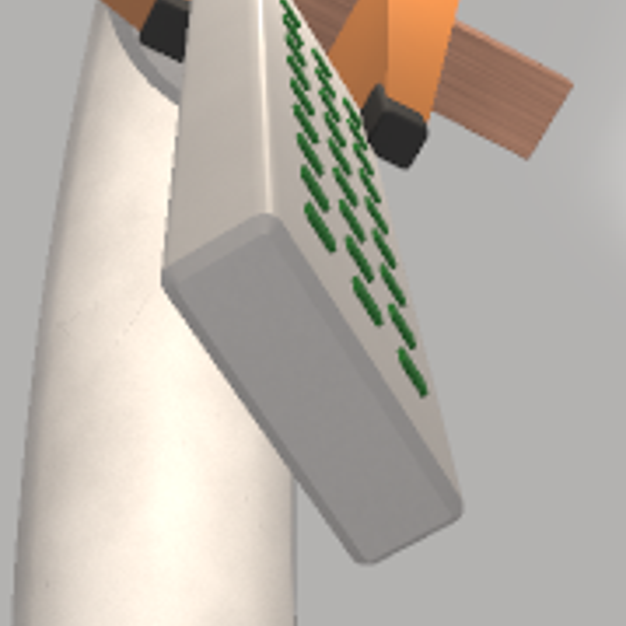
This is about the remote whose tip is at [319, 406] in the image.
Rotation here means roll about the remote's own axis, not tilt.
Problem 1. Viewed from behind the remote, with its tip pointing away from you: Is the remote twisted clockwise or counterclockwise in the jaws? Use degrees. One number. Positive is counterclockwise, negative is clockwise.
+32
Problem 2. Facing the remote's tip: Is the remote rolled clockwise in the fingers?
Yes
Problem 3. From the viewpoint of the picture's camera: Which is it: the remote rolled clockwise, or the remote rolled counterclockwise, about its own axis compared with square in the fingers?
Clockwise
